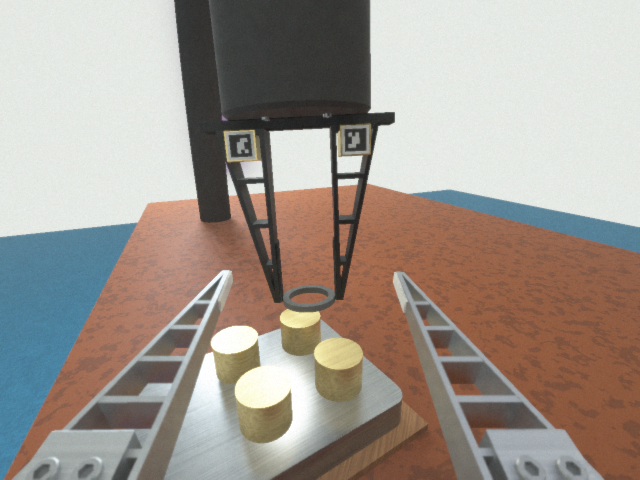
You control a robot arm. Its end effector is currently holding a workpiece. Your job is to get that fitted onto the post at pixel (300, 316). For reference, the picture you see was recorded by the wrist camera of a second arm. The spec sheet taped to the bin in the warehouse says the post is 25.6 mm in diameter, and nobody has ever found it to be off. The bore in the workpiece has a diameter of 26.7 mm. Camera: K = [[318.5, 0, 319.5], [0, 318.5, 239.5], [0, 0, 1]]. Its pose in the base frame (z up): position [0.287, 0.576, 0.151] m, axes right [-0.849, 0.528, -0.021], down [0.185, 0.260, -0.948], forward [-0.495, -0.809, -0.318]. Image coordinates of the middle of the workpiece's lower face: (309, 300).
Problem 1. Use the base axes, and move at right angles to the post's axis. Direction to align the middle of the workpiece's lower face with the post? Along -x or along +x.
+x

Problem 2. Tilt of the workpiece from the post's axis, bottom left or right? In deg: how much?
1.3 degrees right

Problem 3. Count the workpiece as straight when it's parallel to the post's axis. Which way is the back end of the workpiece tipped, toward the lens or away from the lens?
Away from the lens

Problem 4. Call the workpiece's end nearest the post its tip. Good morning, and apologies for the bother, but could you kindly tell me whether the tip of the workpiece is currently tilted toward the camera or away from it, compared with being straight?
Toward

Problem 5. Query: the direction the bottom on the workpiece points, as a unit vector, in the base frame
[0.02, 0.08, -1.00]

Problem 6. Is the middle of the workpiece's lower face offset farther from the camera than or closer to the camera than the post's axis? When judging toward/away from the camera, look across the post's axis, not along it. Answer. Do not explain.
Farther

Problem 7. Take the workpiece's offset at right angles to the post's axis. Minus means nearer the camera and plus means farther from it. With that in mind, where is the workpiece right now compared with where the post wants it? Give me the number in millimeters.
+14.5 mm

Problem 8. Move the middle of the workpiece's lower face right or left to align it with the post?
Left

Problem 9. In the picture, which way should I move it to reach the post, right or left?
left

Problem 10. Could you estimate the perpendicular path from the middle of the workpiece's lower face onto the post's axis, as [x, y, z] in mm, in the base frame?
[12.4, 9.8, 0.0]

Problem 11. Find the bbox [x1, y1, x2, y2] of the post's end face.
[279, 305, 320, 327]

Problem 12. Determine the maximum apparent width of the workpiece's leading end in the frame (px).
52

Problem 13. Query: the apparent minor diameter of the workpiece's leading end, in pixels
22

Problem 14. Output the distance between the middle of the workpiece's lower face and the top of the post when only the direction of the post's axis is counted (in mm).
2.5

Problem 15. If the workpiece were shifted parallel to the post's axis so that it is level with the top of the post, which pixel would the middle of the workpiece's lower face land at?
(309, 304)
